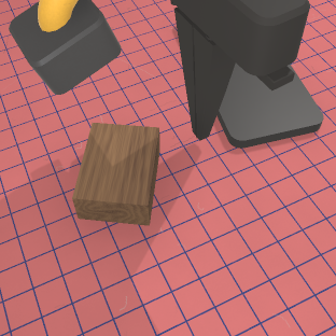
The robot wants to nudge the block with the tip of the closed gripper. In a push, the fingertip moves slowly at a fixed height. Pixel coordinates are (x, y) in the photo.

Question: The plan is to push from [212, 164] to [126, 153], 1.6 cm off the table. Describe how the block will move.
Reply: It slides, and turns counterclockwise by about 30° (seen from above).
